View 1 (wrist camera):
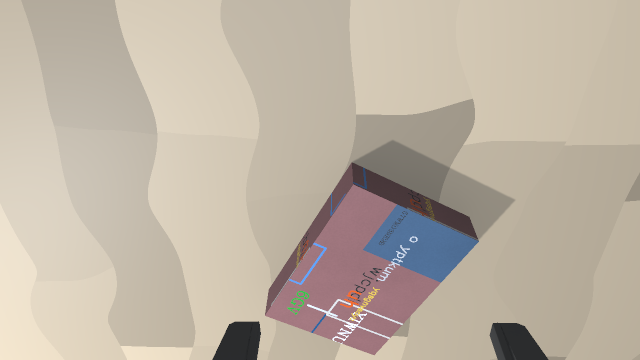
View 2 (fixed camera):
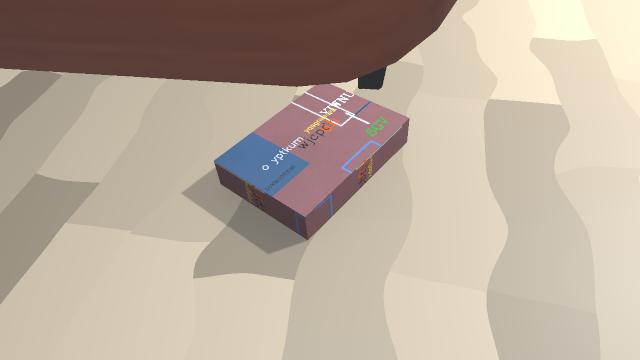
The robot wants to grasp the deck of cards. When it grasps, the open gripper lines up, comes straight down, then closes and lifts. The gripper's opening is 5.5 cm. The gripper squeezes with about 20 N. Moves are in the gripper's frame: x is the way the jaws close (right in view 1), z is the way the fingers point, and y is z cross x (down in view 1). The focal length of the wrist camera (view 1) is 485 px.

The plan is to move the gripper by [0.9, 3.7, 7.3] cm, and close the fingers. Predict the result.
The fingers miss it, and close on air.

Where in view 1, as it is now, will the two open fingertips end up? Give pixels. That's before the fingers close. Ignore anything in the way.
[312, 245] and [448, 245]
